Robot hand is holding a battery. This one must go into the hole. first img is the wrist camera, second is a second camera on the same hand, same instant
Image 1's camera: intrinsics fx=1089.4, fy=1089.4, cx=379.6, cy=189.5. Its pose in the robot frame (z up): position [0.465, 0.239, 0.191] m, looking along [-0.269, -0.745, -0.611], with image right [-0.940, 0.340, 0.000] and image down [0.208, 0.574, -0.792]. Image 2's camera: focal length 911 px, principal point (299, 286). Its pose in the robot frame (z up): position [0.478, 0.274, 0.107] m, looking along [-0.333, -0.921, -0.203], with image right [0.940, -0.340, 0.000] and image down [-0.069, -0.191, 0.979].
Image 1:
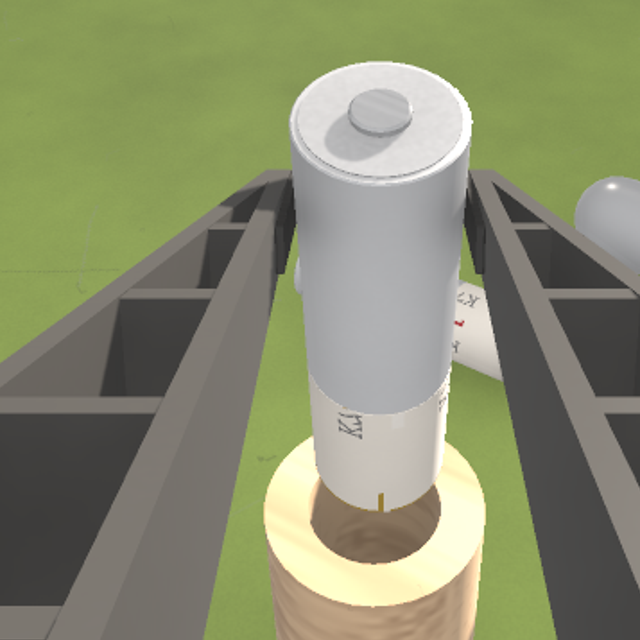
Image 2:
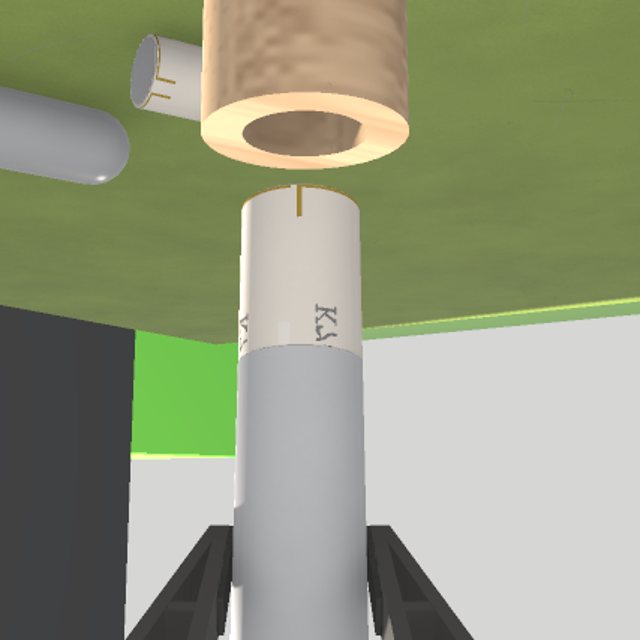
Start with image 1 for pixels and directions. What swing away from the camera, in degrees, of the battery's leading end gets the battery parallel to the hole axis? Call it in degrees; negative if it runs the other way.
-9

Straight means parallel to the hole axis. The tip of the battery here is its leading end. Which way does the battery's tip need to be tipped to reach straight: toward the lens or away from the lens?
Toward the lens, by 9°.

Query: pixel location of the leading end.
(378, 454)

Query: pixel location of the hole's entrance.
(374, 505)

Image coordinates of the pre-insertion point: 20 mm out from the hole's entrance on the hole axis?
(374, 416)

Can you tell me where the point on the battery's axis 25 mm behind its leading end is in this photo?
(379, 351)

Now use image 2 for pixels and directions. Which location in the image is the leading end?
(300, 208)

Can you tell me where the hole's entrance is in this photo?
(304, 135)

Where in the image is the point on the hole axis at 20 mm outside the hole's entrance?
(305, 257)

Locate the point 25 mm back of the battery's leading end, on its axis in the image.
(300, 363)

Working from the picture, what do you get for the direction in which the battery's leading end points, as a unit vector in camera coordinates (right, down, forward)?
[0.00, -0.94, 0.35]

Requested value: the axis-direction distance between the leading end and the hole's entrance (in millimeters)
12 mm

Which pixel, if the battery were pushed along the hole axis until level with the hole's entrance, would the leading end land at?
(300, 134)

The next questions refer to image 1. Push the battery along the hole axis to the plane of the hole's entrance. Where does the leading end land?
(378, 506)
